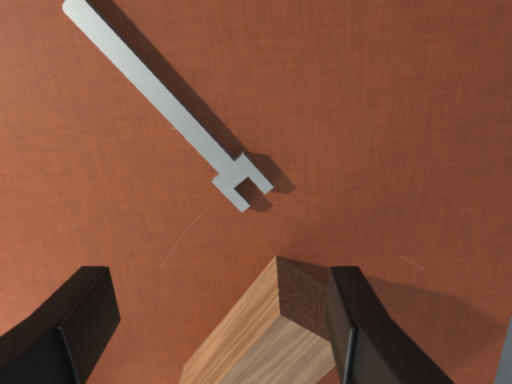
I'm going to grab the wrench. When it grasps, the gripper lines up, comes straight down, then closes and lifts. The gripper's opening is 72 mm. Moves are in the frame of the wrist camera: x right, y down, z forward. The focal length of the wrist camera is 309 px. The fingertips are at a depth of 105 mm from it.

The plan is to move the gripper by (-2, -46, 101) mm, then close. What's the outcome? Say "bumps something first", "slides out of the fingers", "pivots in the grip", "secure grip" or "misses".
secure grip

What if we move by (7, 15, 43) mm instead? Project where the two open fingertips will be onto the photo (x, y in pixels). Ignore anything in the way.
(171, 296) and (321, 296)

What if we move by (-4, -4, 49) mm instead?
(151, 254) and (295, 254)

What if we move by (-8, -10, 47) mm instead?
(142, 241) and (288, 241)

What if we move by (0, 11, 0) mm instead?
(115, 325) and (327, 326)

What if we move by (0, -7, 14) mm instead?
(131, 264) and (318, 264)

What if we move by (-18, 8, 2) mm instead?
(68, 314) and (274, 314)

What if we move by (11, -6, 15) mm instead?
(161, 264) and (345, 264)

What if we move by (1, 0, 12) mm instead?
(133, 283) and (323, 283)
